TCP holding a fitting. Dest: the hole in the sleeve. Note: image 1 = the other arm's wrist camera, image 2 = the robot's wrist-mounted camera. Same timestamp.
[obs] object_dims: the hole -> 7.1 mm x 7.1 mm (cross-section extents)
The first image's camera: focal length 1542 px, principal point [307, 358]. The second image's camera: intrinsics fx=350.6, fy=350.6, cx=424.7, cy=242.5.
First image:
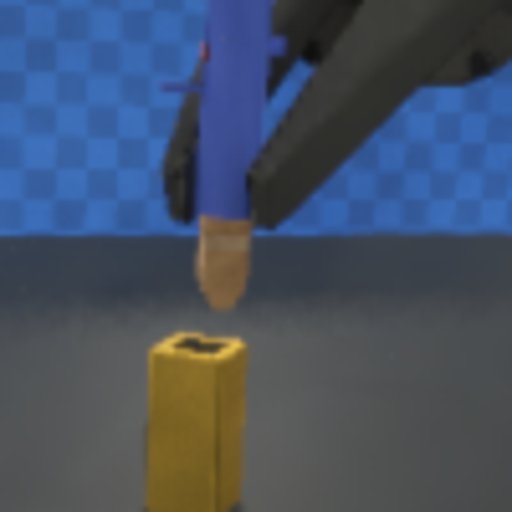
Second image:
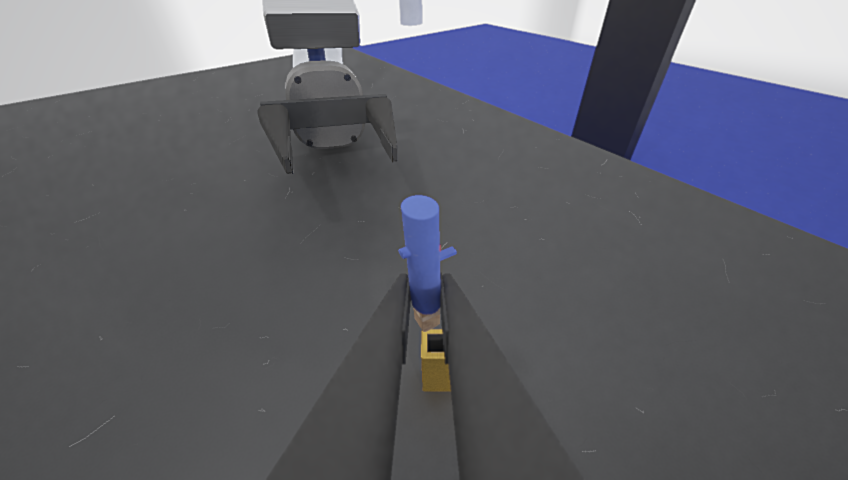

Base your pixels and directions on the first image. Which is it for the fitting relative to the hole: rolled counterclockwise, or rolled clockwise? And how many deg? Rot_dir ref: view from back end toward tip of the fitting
counterclockwise, 29°
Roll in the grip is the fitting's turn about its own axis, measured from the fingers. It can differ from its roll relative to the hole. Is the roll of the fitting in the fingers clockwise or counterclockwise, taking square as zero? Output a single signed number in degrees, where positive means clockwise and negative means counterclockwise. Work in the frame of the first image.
-29
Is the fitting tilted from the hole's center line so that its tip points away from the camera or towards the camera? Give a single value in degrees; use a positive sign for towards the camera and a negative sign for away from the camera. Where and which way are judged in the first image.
-1
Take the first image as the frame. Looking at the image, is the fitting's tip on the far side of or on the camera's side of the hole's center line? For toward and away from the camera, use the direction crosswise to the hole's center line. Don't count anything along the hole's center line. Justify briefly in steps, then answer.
The first image: tip at [219, 306], hole at [199, 345]
The second image: tip at [427, 327], hole at [437, 342]
Let g be the gap along the axis, d the offset away from the first image's camera, and s the offset to the right in the first image
s ≈ 2.7 mm
In the first image it looks 5.7 mm out along the axis: 0.97 g + 0.25 d = 5.7
In the second image it looks 4.9 mm out along the axis: 0.54 g - 0.78 d - 0.33 s = 4.9
Solving: g = 6.6 mm, d = -2.8 mm
Answer: camera's side
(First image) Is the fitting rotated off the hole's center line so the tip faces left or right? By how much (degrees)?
left, 1°
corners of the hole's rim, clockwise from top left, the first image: [167, 348], [186, 337], [230, 343], [213, 354]
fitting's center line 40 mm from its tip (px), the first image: [238, 21]
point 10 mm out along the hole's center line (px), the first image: [202, 278]
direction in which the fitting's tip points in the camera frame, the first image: [-0.08, 0.96, 0.27]
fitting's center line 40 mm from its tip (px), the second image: [421, 237]
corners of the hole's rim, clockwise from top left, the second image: [427, 333], [447, 333], [448, 351], [427, 351]
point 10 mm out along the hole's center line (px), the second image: [438, 325]
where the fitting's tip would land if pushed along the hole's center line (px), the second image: [427, 338]
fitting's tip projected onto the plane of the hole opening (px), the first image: [217, 351]
